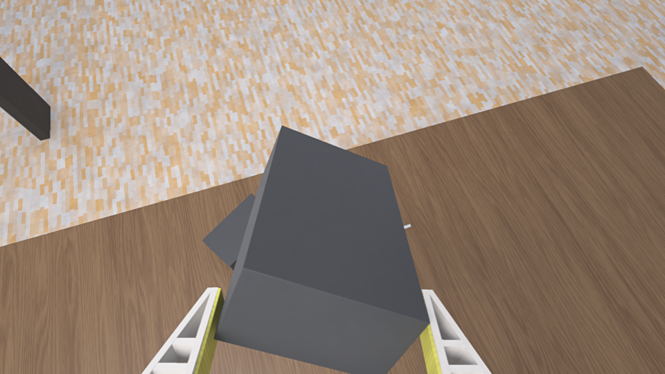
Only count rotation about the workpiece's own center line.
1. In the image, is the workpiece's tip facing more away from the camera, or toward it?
away

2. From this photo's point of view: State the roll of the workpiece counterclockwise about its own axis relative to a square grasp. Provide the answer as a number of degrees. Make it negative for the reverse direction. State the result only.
-22
